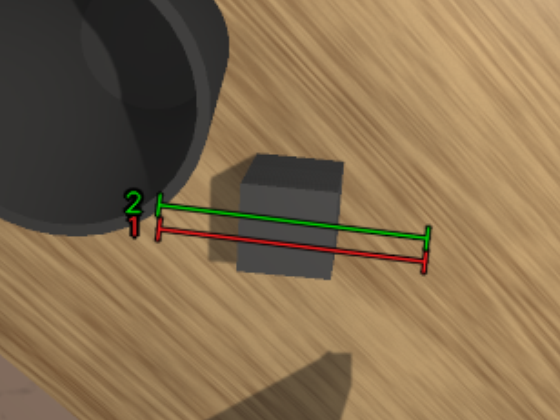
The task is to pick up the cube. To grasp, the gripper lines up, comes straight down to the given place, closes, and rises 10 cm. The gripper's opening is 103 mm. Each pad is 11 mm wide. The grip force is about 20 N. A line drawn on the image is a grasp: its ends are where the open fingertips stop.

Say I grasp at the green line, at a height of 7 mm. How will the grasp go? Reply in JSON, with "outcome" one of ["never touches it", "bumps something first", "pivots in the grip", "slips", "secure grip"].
{"outcome": "secure grip"}
